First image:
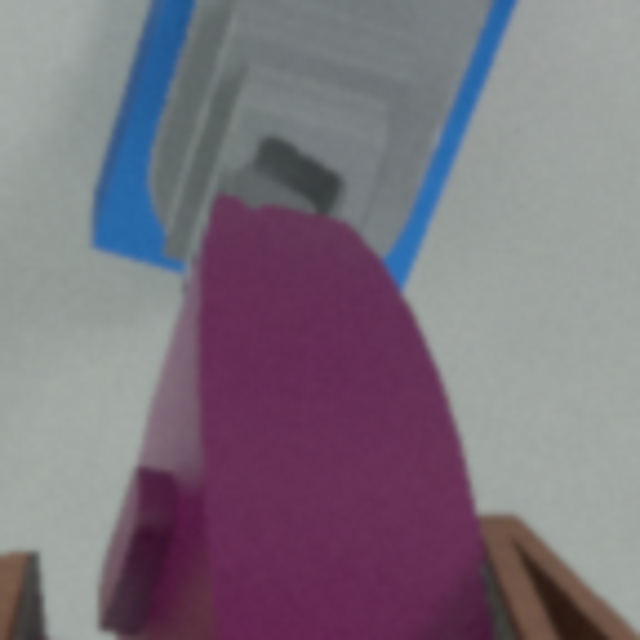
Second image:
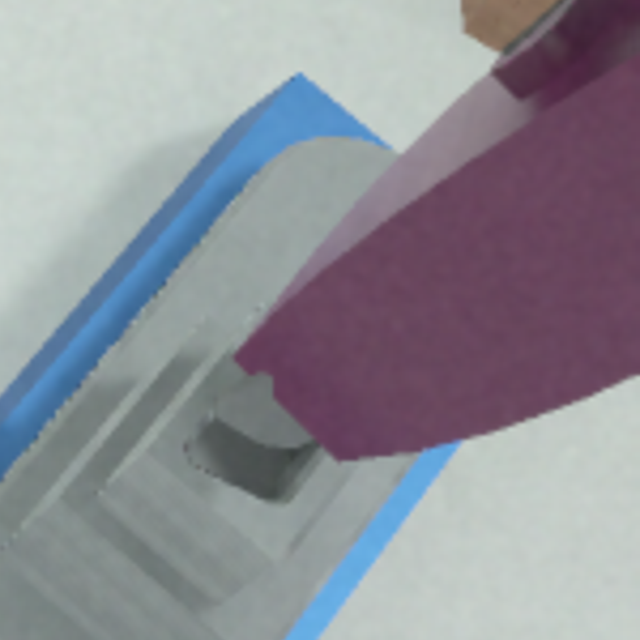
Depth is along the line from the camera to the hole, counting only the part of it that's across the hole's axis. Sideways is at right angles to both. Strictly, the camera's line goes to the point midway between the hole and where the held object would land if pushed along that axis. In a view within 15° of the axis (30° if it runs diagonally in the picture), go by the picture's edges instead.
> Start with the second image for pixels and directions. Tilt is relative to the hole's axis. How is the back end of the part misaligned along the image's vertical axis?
Tilted down
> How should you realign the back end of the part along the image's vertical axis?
Tilt it up
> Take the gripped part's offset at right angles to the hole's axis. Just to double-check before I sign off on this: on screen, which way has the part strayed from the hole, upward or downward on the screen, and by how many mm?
Upward, 2.2 mm
